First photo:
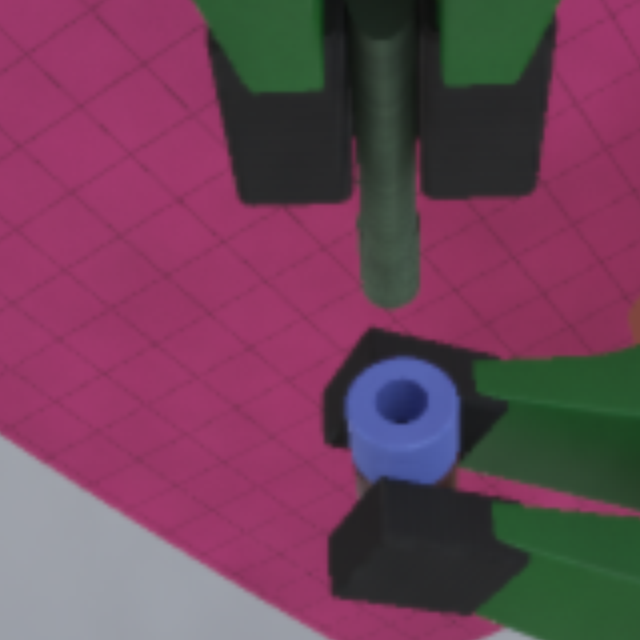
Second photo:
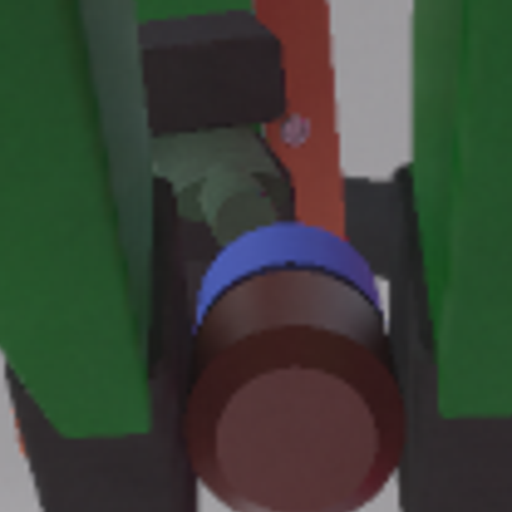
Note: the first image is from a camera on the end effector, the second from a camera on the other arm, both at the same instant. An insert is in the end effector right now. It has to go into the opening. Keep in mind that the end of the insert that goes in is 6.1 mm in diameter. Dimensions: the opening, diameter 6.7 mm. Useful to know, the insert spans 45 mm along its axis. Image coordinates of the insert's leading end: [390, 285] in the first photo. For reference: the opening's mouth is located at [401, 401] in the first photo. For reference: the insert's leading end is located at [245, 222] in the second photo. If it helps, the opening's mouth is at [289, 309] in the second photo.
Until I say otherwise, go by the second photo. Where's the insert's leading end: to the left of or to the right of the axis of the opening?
Left

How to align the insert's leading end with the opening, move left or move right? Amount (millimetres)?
Right, 3.6 mm
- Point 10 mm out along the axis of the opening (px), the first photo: [398, 352]
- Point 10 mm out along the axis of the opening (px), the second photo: [287, 269]
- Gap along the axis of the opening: 26.6 mm

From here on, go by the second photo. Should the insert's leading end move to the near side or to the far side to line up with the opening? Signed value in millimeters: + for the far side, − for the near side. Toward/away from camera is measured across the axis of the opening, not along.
-0.6
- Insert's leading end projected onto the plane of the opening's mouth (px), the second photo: [242, 316]
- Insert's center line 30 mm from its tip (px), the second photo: [203, 149]
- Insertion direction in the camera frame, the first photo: [0.03, 0.69, 0.72]

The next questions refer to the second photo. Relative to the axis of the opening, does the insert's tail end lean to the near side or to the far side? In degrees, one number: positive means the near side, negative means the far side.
0.3
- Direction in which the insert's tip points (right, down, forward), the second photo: [0.20, 0.48, -0.86]
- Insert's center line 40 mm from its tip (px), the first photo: [381, 23]

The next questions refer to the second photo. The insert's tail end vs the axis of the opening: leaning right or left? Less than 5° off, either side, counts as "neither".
Left

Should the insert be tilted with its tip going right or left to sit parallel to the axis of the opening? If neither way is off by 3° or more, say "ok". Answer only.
Left
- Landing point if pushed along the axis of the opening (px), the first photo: [400, 425]

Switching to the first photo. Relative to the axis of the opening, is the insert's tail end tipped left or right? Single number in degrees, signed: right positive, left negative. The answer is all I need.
0.9
